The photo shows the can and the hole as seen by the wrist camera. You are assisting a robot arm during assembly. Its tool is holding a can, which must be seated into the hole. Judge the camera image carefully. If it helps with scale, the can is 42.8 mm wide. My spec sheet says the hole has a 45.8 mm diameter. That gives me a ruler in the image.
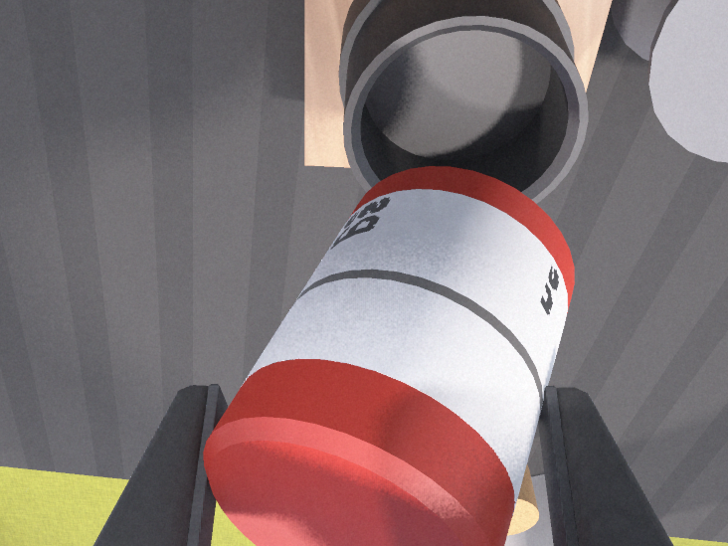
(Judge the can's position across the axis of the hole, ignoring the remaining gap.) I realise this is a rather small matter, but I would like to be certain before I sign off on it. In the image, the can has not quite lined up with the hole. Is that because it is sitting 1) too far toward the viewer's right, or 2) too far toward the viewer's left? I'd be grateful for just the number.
2
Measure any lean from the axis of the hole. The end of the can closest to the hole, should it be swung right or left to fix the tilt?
It should be swung left.
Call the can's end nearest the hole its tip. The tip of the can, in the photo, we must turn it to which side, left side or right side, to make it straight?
left
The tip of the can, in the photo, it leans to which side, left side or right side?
right
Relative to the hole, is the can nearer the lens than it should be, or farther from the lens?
Farther
